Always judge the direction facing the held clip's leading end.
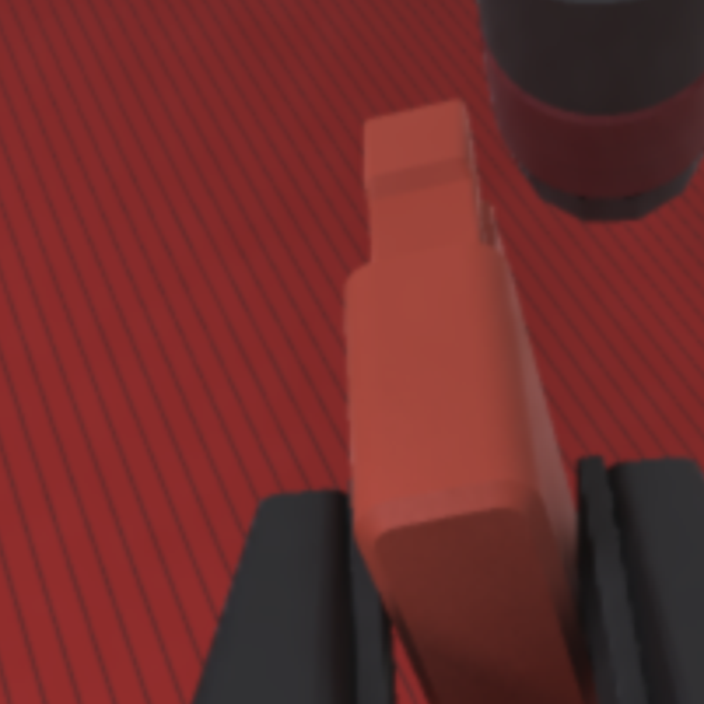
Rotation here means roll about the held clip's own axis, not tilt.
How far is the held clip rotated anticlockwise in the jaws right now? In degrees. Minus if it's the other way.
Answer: -9
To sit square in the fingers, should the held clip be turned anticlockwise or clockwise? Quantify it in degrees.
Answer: 9° anticlockwise
